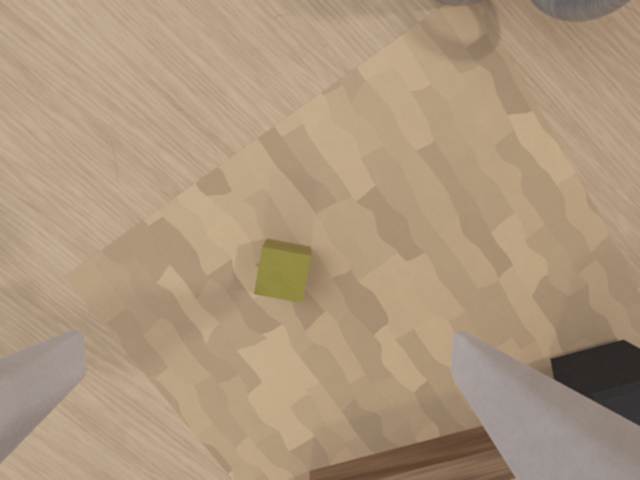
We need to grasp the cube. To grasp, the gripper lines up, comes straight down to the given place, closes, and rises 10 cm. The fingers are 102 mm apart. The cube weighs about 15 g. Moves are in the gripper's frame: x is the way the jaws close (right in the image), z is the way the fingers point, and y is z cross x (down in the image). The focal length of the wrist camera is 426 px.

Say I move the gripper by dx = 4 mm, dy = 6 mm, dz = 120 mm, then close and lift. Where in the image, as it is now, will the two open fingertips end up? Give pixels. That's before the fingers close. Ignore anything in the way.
[205, 270] and [387, 271]

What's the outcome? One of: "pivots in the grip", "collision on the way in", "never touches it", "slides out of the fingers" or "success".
success

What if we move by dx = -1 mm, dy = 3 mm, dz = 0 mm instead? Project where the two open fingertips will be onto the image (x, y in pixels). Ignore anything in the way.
[81, 361] and [447, 361]

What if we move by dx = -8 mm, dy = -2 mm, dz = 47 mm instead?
[126, 293] and [391, 294]

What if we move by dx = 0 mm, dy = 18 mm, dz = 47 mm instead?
[150, 344] and [410, 345]
